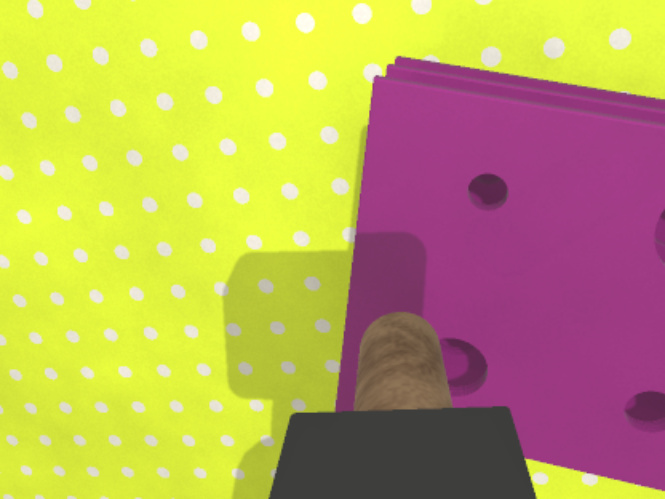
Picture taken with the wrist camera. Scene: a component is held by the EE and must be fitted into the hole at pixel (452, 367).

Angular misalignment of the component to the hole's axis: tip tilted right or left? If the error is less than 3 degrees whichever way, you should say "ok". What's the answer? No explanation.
left
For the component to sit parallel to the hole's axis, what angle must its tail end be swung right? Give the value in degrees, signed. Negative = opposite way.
-9.4
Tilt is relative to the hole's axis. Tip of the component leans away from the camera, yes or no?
Yes
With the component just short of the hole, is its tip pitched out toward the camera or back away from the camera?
Back away from the camera
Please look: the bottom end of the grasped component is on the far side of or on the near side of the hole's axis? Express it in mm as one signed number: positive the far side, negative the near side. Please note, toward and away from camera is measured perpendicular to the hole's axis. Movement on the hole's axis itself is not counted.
-16
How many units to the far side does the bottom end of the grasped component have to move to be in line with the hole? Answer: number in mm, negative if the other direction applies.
+16
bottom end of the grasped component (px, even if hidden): (399, 348)
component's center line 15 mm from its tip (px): (402, 392)
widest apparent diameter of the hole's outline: 72 px
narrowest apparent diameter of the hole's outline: 57 px
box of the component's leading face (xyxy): [364, 314, 435, 381]
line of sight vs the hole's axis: 41.8 degrees
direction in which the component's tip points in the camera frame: [-0.04, -0.10, 0.99]
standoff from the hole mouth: 16 mm
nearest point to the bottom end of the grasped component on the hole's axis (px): (446, 422)
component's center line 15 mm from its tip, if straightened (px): (385, 407)
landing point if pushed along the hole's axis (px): (411, 301)
